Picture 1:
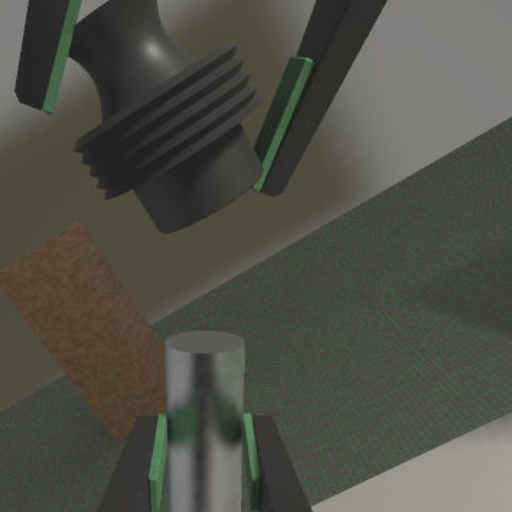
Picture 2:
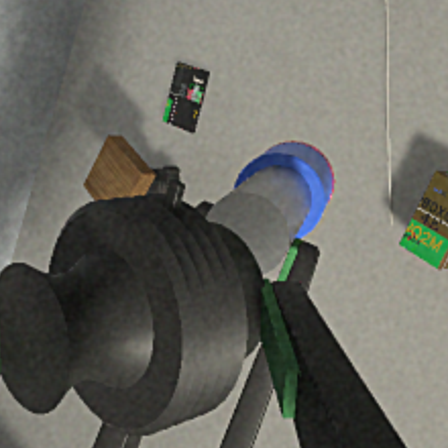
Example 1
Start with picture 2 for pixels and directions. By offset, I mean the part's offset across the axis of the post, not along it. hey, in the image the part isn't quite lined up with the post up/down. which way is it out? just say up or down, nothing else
down
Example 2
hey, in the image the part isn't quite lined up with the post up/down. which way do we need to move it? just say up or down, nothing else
up
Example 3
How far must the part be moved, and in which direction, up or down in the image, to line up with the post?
4 mm up
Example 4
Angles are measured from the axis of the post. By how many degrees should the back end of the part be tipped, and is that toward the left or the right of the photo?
32°, toward the right.
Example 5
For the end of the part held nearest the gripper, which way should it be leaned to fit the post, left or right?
right
